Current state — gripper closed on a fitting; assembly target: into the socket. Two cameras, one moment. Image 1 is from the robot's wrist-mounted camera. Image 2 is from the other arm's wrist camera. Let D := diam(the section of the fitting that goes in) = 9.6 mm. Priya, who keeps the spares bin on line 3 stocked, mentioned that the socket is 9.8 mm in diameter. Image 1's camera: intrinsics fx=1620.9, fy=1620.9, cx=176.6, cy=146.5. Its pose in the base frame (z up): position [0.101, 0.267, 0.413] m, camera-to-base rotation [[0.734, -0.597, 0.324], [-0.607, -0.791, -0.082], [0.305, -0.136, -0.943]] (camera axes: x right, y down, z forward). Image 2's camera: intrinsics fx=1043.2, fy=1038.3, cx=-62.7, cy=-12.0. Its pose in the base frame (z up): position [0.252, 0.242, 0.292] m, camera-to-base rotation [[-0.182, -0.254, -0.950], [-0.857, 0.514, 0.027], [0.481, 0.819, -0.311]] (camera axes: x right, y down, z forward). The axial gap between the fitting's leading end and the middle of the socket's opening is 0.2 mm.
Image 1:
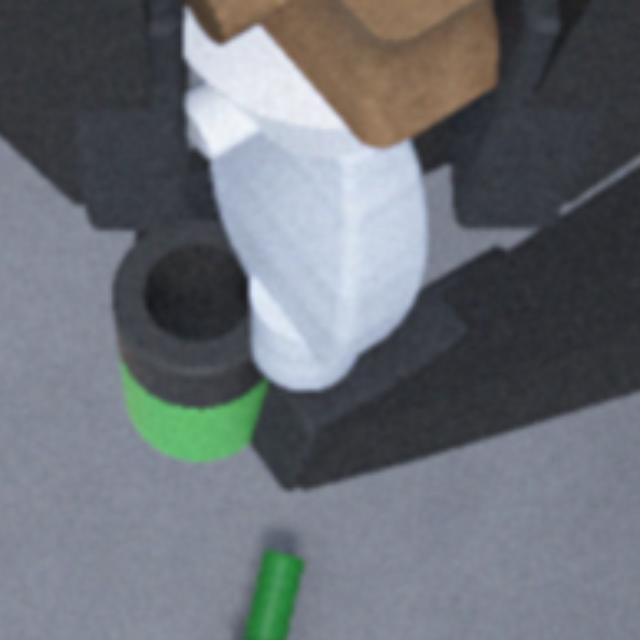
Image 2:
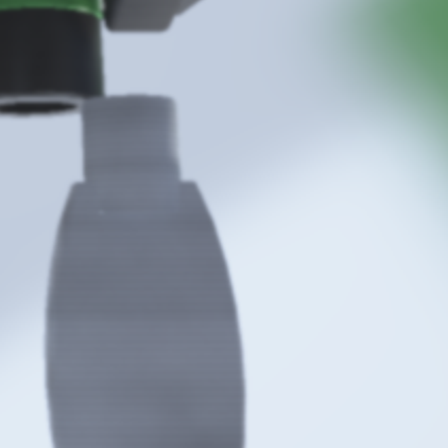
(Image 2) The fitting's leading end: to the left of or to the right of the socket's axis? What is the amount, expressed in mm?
10 mm right
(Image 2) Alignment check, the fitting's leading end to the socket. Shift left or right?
Left
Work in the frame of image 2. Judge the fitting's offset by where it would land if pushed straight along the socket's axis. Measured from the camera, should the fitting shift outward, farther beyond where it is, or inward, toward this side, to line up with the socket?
Outward
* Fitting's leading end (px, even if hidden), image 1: (304, 341)
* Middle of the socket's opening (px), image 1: (197, 292)
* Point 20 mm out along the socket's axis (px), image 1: (194, 187)
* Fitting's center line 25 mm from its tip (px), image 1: (314, 211)
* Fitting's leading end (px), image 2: (128, 101)
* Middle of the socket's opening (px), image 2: (31, 108)
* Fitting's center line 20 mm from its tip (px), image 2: (138, 306)
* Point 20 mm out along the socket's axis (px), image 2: (39, 303)
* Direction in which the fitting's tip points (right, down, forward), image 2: [0.00, -0.97, 0.25]
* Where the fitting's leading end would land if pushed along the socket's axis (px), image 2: (128, 99)
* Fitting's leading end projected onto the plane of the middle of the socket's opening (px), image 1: (304, 342)
